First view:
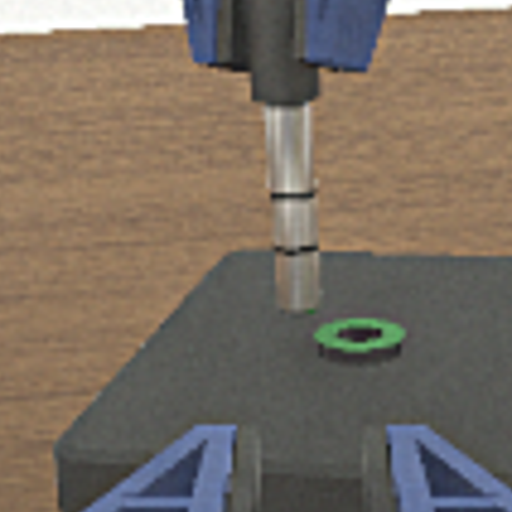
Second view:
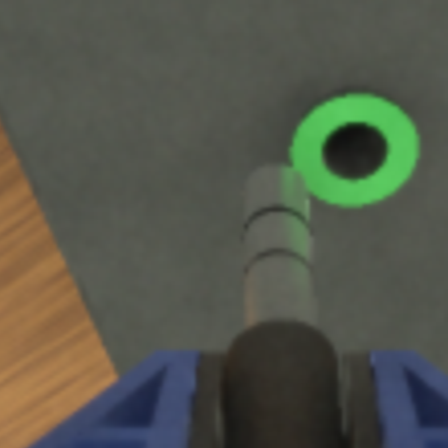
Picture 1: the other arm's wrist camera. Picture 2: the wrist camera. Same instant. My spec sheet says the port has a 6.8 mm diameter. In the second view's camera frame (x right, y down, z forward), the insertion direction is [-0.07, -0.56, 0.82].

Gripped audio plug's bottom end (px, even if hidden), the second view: [275, 187]
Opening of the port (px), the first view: [359, 334]
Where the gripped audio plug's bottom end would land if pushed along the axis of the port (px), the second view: [273, 172]
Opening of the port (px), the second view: [354, 151]
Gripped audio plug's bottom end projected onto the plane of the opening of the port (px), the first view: [301, 330]
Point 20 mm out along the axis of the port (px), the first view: [356, 195]
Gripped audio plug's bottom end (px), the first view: [301, 311]
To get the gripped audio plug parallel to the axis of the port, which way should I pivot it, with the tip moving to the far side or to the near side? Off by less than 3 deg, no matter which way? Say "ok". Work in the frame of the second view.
ok
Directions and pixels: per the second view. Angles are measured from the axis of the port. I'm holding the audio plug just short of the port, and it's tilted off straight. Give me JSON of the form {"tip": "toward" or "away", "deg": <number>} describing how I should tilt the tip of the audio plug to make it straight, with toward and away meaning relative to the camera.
{"tip": "toward", "deg": 2}
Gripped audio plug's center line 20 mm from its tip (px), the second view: [279, 299]
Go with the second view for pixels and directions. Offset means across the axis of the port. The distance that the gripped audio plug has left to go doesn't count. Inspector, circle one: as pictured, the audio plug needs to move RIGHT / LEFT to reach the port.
Right
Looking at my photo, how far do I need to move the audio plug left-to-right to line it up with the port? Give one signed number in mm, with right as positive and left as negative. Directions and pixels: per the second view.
+8.3 mm
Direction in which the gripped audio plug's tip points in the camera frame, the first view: [0.07, 0.95, 0.31]
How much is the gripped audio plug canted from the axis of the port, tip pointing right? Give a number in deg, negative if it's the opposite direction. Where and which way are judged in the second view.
3
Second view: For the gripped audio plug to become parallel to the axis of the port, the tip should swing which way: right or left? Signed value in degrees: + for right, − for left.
-3
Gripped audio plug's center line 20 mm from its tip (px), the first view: [291, 171]
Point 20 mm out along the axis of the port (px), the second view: [377, 262]
